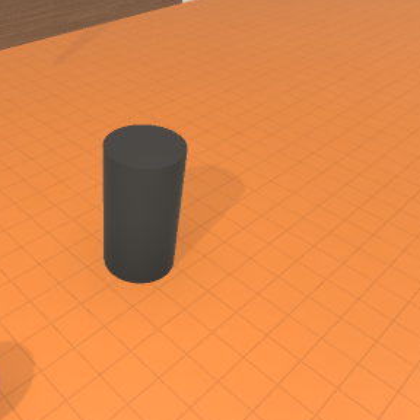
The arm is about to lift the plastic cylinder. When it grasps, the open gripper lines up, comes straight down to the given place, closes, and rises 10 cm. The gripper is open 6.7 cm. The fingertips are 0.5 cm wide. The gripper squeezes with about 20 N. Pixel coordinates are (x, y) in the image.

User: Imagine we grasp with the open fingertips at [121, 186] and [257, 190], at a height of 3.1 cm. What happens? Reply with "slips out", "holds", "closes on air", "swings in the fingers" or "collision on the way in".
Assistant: collision on the way in
